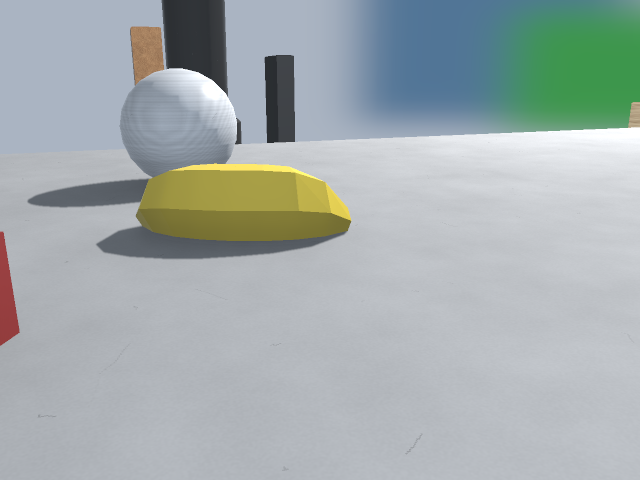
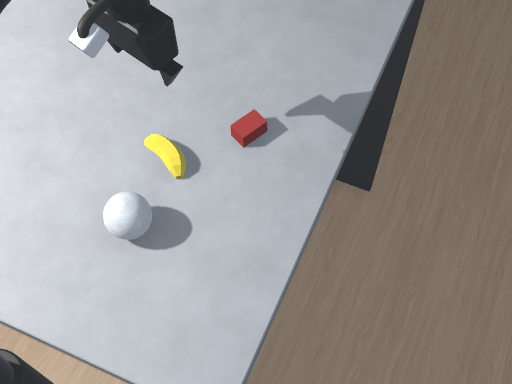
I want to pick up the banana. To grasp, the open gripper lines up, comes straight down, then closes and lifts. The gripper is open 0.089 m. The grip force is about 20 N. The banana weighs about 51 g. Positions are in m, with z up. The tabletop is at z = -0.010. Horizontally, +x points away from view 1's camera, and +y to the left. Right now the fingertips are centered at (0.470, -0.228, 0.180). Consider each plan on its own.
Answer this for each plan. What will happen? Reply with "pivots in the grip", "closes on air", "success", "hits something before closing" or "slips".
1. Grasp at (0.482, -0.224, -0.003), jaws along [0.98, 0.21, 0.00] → success
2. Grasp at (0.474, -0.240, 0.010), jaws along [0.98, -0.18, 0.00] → slips
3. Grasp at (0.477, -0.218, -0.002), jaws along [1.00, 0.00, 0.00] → success
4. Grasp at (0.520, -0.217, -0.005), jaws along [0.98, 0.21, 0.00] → hits something before closing
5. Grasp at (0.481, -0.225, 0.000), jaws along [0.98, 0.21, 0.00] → success
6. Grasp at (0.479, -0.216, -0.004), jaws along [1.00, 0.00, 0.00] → success
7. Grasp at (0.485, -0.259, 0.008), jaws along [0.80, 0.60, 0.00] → closes on air
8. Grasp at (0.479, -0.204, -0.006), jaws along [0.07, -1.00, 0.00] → hits something before closing
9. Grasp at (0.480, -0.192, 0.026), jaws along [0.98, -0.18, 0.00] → closes on air
